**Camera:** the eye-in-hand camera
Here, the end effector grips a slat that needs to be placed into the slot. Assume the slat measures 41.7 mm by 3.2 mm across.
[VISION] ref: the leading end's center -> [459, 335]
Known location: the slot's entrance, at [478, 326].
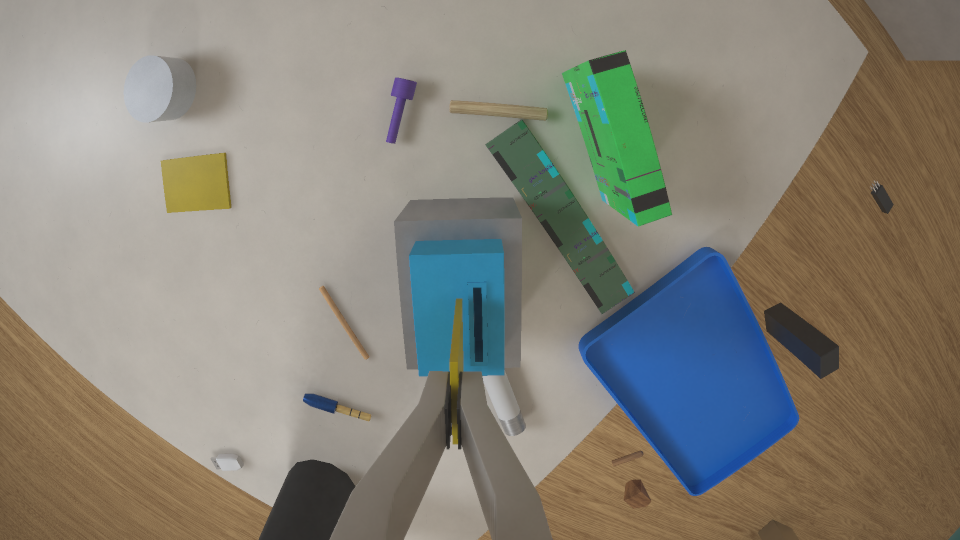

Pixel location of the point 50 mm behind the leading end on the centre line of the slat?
[456, 390]
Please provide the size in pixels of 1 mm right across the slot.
1.9
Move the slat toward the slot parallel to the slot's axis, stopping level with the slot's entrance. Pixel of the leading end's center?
[460, 333]
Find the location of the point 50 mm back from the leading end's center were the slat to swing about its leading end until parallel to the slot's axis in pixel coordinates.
[456, 388]
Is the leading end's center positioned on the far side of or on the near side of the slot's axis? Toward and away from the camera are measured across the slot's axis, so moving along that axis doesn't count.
far side
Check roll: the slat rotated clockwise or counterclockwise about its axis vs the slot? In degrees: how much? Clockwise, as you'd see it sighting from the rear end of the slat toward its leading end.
clockwise, 1.2°
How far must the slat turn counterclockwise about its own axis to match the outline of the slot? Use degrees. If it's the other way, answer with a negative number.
+1.2
